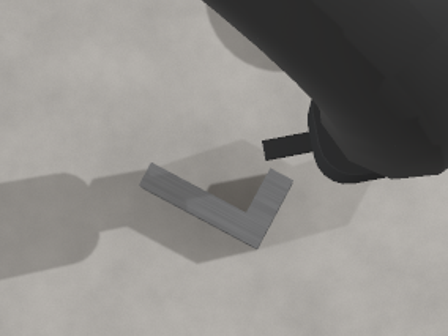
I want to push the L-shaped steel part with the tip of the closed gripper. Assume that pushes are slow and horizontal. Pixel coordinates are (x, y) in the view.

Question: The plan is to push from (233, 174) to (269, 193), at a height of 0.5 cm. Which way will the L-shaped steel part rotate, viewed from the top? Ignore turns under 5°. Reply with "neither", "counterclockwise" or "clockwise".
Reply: clockwise
